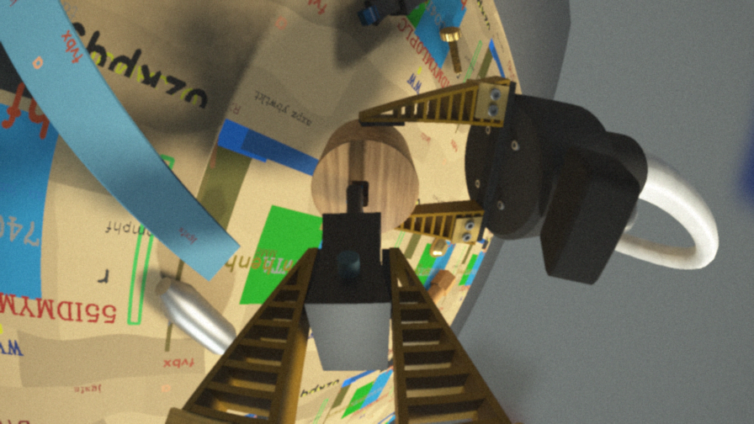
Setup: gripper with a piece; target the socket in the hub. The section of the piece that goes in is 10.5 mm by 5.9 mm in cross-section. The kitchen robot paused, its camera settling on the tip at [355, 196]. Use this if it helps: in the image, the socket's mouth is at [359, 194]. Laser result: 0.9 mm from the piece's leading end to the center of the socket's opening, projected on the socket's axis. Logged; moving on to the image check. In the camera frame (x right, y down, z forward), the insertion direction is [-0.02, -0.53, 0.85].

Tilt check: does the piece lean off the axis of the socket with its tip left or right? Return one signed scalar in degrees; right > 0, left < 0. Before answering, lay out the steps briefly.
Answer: Tip at [355, 196]
50 mm back along its center line: [352, 286]
If it were straight, that would be at [346, 285]
The difference has a component of 6.7 px right
At about 3.77 px/mm, that's 6.7 / 3.77 = 1.8 mm
Its back end leans asin(1.8 / 50) = 2° that way, so its tip points left
=> -2

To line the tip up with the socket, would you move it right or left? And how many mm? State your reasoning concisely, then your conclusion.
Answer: Tip at [355, 196], socket at [359, 194]
Gap along the axis ≈ 0.9 mm
Pushed straight in, it lands at [355, 195]
Its miss has a component of 3.8 px left
Scale that way ≈ 2.47 px/mm
Offset = 3.8 / 2.47 = 1.5 mm
=> right, 1.5 mm

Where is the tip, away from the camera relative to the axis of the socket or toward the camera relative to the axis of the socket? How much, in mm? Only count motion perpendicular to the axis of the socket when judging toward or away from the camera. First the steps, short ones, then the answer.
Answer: Tip at [355, 196], socket at [359, 194]
Gap along the axis ≈ 0.9 mm
Pushed straight in, it lands at [355, 195]
Its miss has a component of 1.5 px away from the camera
Scale that way ≈ 2.18 px/mm
Offset = 1.5 / 2.18 = 0.7 mm
=> away, 0.7 mm

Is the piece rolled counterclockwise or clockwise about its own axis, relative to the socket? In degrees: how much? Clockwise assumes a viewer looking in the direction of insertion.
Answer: counterclockwise, 2 degrees

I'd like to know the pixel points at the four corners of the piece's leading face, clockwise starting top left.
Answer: [348, 185], [362, 184], [362, 206], [349, 207]

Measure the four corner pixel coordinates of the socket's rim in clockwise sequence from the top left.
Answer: [350, 180], [369, 181], [368, 207], [350, 206]

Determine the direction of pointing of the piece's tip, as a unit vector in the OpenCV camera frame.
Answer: [-0.05, -0.53, 0.85]

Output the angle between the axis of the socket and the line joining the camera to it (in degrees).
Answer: 28 degrees

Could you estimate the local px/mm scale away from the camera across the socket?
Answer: 2.2

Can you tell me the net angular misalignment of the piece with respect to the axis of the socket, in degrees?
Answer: 2 degrees
